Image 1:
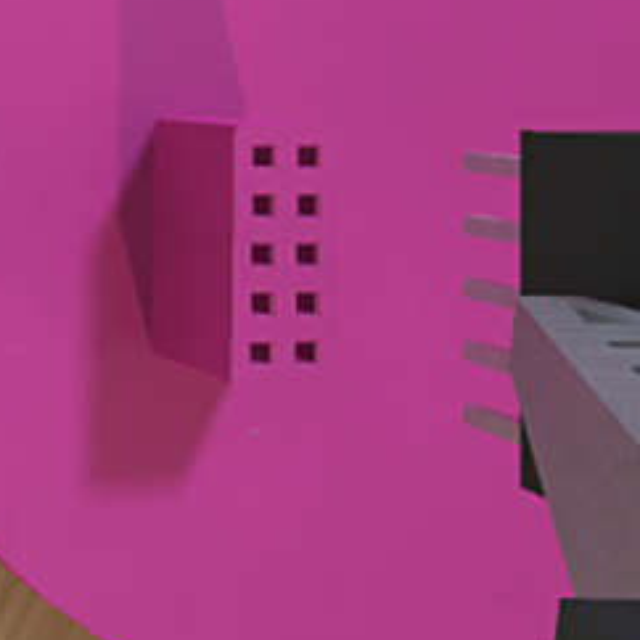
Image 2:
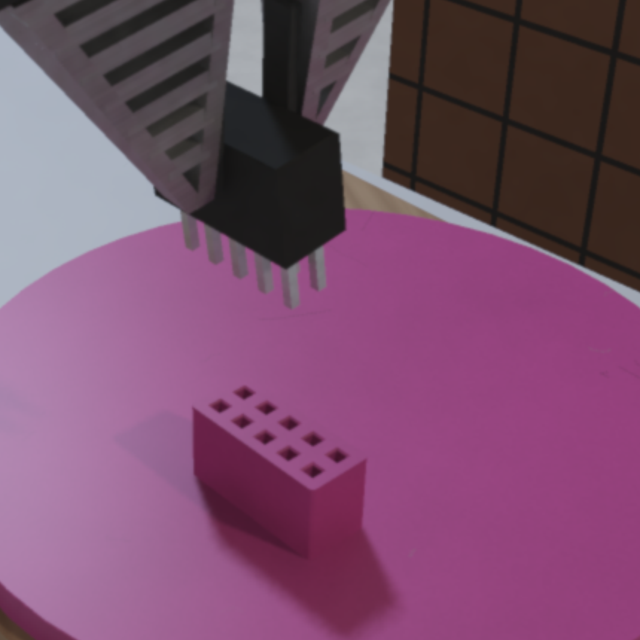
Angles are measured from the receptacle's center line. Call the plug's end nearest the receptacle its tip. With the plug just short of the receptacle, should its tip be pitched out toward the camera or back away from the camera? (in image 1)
Out toward the camera
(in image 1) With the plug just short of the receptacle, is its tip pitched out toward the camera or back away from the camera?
Back away from the camera
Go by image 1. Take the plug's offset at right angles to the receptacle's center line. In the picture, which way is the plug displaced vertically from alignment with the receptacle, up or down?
Up
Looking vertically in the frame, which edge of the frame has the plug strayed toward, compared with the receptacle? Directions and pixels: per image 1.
The top edge
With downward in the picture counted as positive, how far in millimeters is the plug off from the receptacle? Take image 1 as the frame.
-1.2 mm
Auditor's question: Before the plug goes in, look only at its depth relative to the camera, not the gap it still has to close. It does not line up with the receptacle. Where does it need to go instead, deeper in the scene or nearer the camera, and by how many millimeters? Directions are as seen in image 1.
Deeper in the scene, 3.8 mm
